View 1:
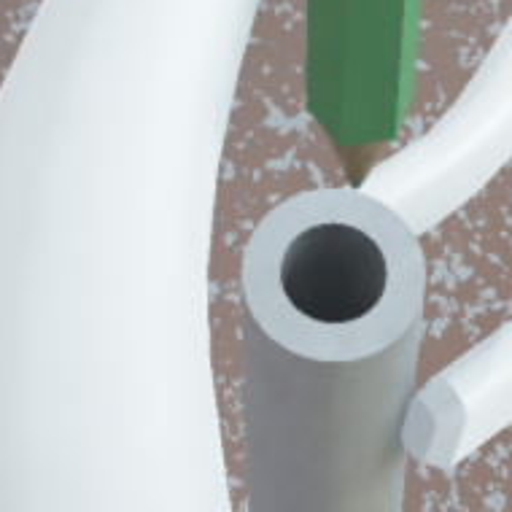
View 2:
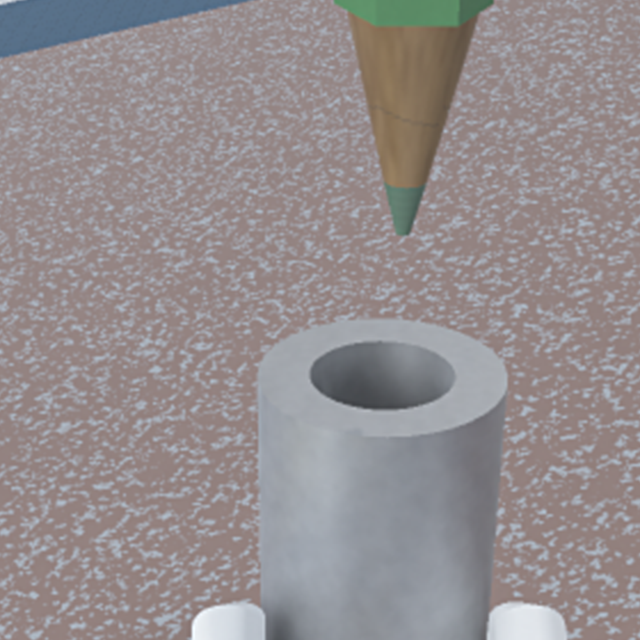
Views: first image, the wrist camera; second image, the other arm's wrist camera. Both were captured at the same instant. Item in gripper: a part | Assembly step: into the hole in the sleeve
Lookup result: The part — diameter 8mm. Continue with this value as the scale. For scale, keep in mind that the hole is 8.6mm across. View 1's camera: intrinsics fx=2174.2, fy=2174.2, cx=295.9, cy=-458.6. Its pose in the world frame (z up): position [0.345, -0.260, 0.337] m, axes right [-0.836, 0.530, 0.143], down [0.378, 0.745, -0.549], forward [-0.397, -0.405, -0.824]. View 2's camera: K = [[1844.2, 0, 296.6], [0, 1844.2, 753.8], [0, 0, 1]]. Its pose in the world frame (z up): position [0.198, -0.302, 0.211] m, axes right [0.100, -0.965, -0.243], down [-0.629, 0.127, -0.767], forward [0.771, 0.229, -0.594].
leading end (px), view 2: (403, 233)
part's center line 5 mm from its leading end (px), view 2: (407, 142)
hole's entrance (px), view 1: (333, 272)
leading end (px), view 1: (355, 185)
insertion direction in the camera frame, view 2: [0.00, 0.77, 0.63]

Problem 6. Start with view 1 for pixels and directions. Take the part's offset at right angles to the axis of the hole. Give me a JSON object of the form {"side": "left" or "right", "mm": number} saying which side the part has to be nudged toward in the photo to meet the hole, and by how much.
{"side": "left", "mm": 1}

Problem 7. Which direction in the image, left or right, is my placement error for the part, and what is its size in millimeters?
Right, 1 mm
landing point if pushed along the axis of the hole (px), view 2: (396, 395)
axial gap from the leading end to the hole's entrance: 10 mm
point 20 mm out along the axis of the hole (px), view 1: (339, 141)
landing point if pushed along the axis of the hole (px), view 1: (352, 247)
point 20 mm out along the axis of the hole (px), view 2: (393, 25)
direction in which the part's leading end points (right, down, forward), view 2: [-0.01, 0.78, 0.63]
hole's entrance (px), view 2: (382, 374)
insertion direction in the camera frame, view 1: [-0.01, 0.71, 0.70]

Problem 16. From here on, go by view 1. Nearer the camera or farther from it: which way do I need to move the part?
Nearer the camera.

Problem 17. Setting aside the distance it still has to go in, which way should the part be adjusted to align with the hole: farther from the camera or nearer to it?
Nearer
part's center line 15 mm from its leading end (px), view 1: (360, 79)
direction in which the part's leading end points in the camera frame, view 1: [0.00, 0.72, 0.70]
